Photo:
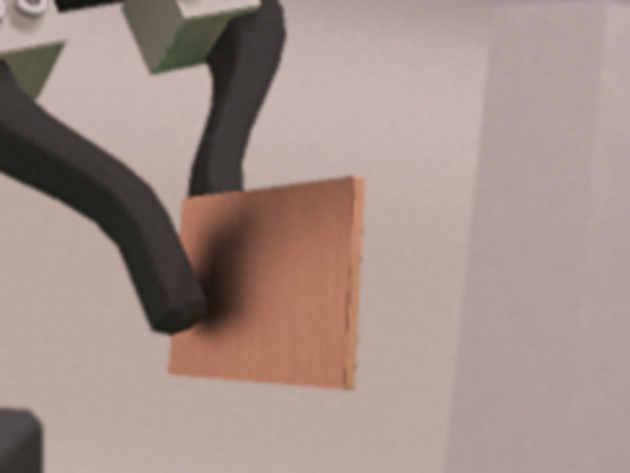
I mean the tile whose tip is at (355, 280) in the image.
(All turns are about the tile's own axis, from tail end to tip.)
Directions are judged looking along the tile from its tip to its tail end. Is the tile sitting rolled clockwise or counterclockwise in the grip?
clockwise

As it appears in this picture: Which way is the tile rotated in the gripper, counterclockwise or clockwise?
clockwise

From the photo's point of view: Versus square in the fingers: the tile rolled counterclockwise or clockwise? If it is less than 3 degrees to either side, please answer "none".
clockwise

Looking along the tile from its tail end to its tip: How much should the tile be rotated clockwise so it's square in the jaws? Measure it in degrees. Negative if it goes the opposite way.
20
